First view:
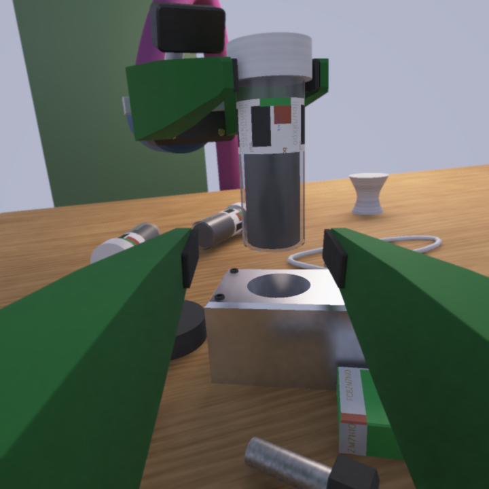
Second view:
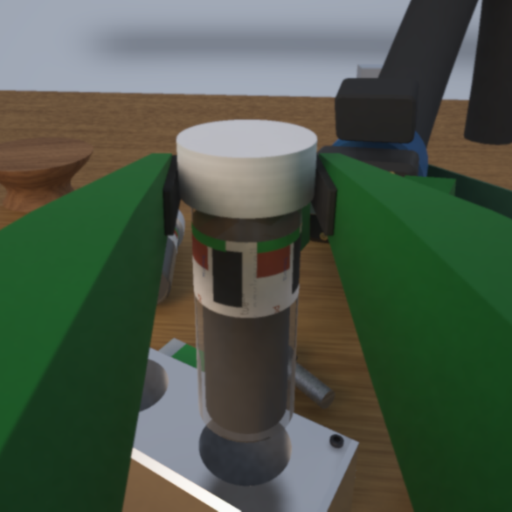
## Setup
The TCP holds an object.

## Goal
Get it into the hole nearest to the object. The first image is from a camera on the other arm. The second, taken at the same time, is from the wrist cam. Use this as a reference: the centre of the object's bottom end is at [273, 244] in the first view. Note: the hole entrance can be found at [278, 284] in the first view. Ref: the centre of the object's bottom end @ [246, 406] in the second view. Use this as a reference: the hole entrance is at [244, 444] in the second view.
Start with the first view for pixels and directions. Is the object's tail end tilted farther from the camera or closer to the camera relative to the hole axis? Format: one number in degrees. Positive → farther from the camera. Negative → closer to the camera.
0
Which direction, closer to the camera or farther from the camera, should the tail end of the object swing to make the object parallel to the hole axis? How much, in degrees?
0°
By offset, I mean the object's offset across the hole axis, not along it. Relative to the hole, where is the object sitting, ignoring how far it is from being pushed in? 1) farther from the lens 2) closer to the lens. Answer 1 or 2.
1
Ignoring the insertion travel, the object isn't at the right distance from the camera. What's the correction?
Bring it closer to the camera.
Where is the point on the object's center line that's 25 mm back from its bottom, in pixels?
[272, 188]
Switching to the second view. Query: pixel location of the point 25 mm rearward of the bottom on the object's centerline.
[246, 334]
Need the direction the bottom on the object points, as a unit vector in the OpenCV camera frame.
[0.01, 0.94, 0.34]
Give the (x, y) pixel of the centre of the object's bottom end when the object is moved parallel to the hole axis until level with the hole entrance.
[245, 453]
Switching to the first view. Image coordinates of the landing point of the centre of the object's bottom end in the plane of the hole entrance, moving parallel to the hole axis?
[275, 282]
